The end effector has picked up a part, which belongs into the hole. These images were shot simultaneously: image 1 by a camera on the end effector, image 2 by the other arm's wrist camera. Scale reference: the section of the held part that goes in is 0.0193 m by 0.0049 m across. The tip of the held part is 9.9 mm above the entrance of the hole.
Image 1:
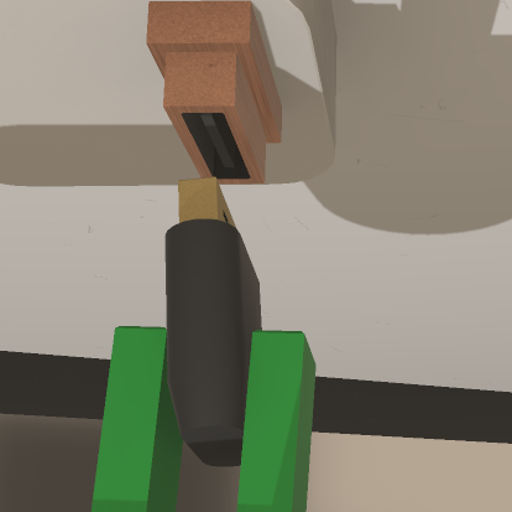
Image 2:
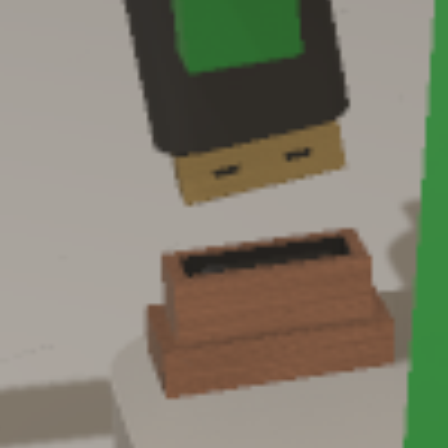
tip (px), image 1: (213, 215)
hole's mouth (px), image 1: (218, 148)
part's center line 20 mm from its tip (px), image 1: (218, 351)
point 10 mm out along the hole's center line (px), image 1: (215, 215)
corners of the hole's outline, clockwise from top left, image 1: (180, 113), (223, 112), (251, 178), (213, 179)
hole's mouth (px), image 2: (266, 255)
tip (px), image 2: (263, 181)
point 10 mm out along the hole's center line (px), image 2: (262, 179)
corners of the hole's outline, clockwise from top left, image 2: (178, 257), (343, 235), (353, 254), (186, 277)
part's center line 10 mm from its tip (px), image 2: (248, 102)
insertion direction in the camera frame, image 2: [-0.03, 0.93, 0.36]
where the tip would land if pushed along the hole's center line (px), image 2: (266, 256)
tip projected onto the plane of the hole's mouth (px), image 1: (216, 148)

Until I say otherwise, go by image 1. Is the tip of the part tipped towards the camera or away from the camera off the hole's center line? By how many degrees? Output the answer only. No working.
7.9° away

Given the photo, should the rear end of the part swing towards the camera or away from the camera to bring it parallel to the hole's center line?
away

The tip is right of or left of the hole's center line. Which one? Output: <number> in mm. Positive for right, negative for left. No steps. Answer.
0

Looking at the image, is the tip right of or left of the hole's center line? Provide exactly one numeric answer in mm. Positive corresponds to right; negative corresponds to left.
0

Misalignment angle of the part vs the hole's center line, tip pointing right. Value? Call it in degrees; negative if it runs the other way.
-4.0

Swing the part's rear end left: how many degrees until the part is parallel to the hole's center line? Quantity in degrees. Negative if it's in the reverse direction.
4.0

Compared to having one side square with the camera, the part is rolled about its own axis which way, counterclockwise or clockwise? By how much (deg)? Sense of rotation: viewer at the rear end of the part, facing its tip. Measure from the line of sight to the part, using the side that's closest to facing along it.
11.0° counterclockwise
